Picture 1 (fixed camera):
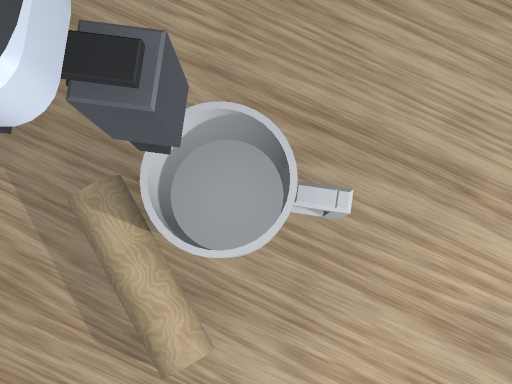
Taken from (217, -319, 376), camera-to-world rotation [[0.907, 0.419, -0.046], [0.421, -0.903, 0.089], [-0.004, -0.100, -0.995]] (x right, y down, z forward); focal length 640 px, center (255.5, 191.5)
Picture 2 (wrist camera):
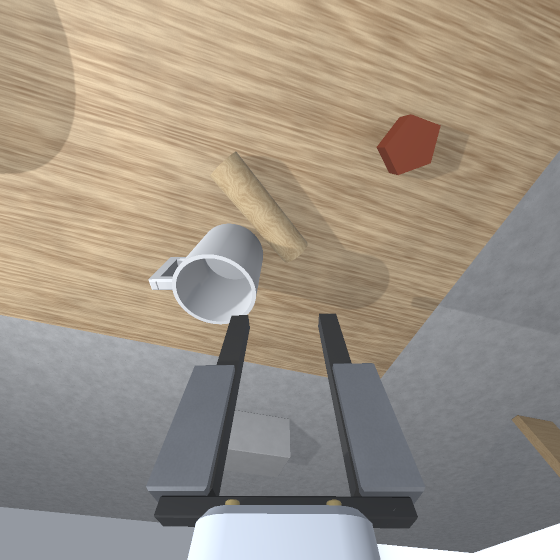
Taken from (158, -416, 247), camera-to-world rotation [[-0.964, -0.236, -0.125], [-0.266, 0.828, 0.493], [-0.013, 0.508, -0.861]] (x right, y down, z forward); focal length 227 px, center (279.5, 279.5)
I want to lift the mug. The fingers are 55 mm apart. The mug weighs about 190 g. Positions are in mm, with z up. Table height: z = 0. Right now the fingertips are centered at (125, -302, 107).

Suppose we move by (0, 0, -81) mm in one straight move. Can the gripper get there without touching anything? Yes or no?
No

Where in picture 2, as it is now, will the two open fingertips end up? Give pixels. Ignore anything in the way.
(258, 271) and (308, 270)

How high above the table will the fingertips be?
26 mm

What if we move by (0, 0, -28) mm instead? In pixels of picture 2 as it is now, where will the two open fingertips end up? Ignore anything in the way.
(253, 299) and (314, 298)

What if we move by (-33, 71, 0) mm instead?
(267, 380) and (324, 380)

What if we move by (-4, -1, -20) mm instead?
(257, 305) and (320, 304)

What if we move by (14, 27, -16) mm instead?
(230, 327) and (290, 326)

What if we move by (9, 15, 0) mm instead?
(235, 331) and (301, 329)

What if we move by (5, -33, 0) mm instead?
(251, 284) and (327, 283)

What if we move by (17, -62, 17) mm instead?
(238, 256) and (331, 253)

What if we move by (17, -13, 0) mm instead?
(231, 302) and (303, 301)
